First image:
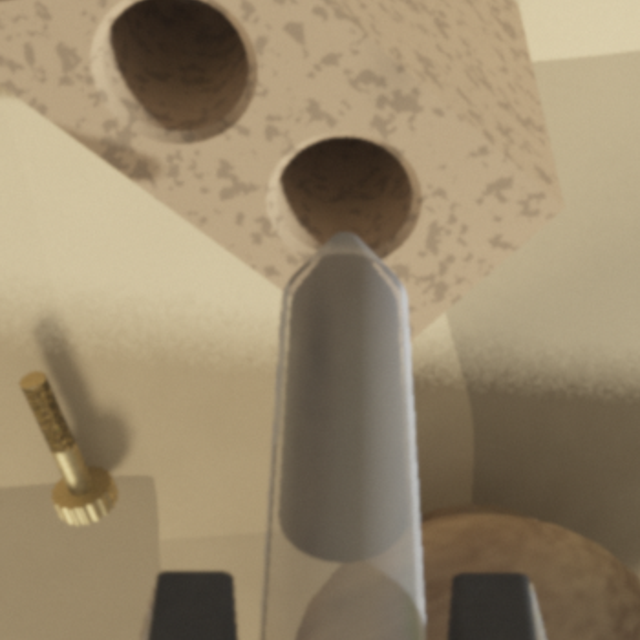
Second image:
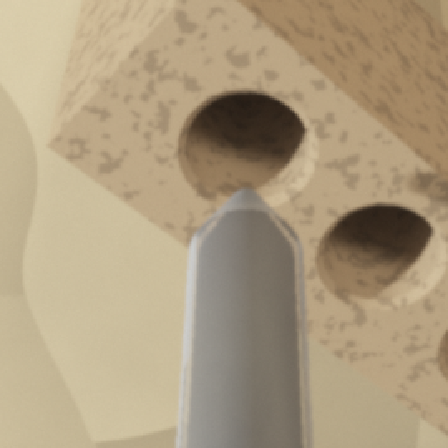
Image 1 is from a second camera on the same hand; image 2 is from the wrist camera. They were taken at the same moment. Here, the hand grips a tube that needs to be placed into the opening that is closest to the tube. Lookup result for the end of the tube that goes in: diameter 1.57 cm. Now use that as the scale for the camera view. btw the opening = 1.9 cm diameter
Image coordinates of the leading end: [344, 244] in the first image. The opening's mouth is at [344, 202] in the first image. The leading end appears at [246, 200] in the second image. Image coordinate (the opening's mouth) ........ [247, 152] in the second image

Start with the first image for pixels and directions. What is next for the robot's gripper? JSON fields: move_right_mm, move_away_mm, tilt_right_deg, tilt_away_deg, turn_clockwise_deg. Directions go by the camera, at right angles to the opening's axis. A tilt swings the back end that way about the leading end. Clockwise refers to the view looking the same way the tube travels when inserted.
{"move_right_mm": -0.1, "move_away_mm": 0.8, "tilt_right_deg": 0, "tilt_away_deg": 0, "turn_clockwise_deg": 0}
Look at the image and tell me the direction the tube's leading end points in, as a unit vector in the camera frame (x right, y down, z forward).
[0.01, -0.66, 0.75]
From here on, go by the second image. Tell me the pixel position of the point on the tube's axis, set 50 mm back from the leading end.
[245, 439]
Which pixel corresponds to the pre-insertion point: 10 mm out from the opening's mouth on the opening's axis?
[247, 187]
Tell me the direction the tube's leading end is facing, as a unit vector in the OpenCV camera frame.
[0.01, -0.66, 0.75]
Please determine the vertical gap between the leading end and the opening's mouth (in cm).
1.20 cm
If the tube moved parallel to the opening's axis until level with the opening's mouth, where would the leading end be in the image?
[247, 156]
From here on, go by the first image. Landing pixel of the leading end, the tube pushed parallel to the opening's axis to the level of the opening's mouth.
[344, 197]
